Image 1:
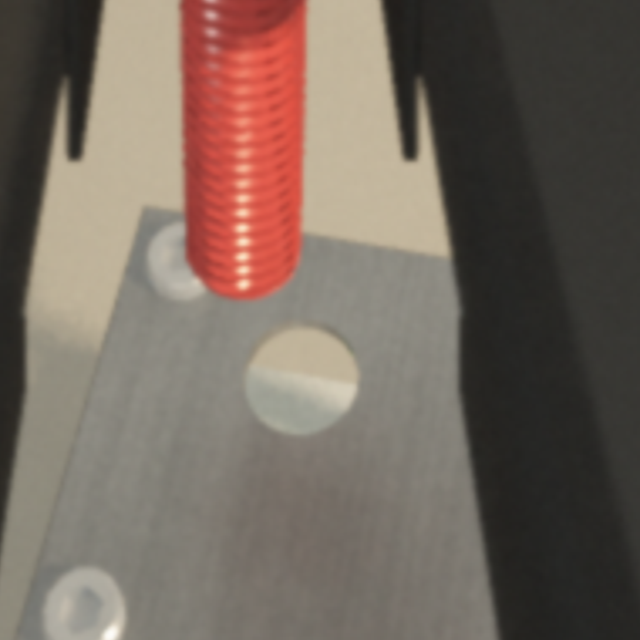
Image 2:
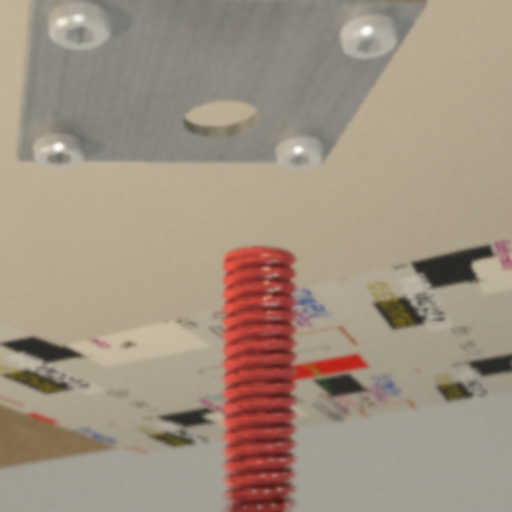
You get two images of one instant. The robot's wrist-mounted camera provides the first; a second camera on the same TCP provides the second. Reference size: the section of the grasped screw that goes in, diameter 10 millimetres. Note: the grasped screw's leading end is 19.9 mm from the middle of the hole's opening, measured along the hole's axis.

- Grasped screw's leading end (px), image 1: x=243, y=250
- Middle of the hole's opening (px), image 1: x=300, y=375
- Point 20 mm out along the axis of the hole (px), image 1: x=279, y=255
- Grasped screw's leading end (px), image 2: x=259, y=255
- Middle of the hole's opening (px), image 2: x=221, y=119
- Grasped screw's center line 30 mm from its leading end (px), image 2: x=259, y=484
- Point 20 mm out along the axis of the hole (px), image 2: x=236, y=257
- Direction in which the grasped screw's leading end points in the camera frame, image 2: [0.00, -0.98, 0.20]
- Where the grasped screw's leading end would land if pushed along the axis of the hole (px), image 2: x=243, y=119
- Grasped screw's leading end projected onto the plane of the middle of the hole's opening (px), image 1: x=266, y=369
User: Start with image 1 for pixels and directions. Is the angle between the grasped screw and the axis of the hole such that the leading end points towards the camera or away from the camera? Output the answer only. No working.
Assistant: Towards
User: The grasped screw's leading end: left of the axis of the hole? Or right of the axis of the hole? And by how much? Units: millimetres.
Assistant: Left, 2.9 mm
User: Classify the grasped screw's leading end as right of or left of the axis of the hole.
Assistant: Left
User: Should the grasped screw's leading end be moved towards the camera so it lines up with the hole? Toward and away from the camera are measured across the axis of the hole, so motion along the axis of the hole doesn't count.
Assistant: Yes
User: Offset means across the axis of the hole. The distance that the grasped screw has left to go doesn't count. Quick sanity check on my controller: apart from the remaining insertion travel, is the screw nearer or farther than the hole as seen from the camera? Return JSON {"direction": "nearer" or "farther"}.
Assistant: {"direction": "farther"}
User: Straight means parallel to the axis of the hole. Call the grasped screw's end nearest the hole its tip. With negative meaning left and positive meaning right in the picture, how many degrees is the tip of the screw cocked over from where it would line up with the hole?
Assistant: -6.8°
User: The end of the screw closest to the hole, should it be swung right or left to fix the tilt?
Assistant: It should be swung right.
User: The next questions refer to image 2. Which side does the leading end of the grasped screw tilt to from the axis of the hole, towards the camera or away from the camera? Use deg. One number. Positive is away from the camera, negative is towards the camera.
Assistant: -4.5
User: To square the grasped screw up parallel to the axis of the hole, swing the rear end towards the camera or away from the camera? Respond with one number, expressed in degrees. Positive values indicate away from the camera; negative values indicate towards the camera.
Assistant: -4.5
